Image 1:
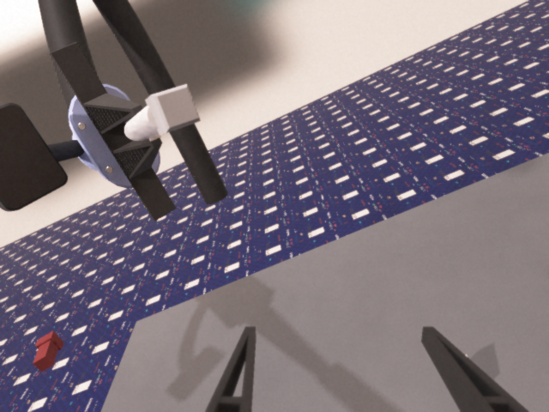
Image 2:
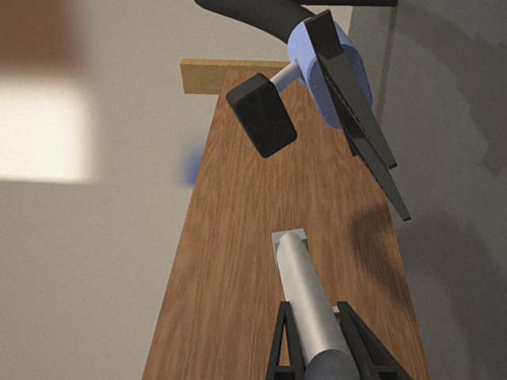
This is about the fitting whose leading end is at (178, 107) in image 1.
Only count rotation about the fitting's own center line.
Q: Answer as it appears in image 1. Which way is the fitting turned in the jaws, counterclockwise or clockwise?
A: clockwise
